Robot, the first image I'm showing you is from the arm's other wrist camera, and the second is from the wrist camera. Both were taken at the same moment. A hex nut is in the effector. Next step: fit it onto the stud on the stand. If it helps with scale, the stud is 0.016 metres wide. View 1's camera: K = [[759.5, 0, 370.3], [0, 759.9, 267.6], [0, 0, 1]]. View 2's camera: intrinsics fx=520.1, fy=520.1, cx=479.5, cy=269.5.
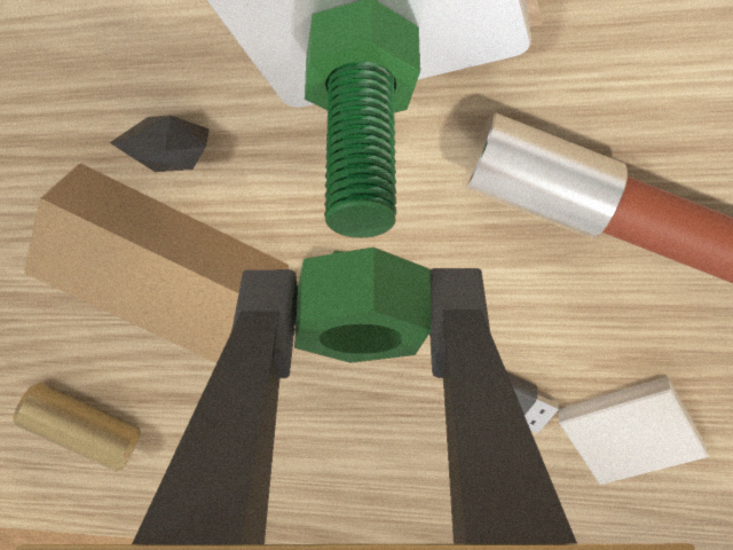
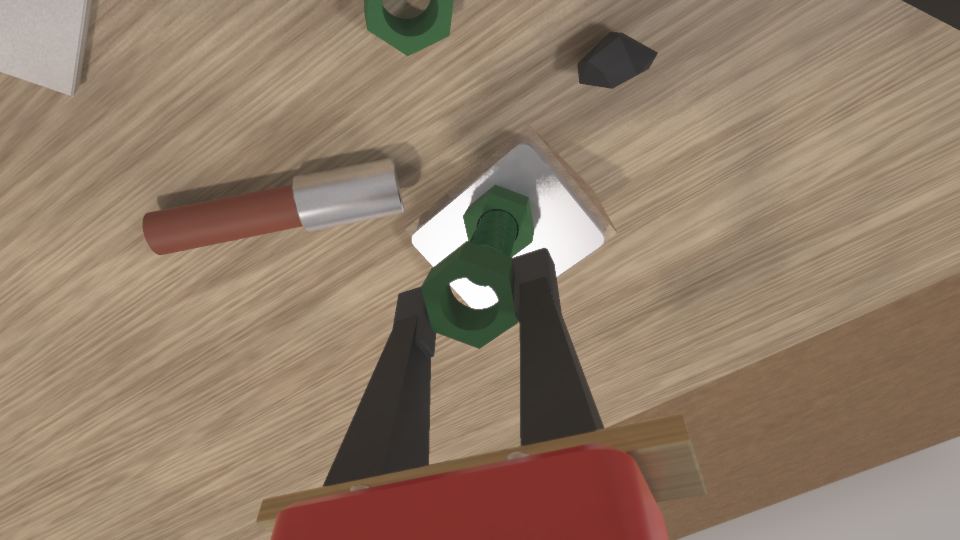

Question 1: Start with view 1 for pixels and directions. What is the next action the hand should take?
It's lined up and straight, so push it straight on.

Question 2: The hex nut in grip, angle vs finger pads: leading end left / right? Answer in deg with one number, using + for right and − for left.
0

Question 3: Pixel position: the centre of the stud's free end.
[360, 222]

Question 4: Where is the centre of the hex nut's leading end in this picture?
[361, 278]

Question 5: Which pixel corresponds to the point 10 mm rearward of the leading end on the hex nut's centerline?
[361, 322]

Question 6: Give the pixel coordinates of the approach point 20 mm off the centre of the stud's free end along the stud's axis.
[360, 307]

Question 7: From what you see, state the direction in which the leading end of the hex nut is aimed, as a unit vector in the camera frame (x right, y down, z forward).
[0.00, -0.90, 0.44]

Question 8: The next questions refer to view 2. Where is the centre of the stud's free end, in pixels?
[483, 266]

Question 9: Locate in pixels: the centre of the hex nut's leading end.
[476, 284]

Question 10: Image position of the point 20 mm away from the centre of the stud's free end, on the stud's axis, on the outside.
[473, 293]

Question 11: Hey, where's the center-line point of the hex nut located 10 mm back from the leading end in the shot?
[471, 299]

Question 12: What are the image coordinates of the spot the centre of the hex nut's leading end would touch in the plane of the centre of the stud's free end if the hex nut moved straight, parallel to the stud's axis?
[483, 267]

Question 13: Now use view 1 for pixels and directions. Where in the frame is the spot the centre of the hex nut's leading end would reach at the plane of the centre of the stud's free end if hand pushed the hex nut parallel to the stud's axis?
[361, 222]
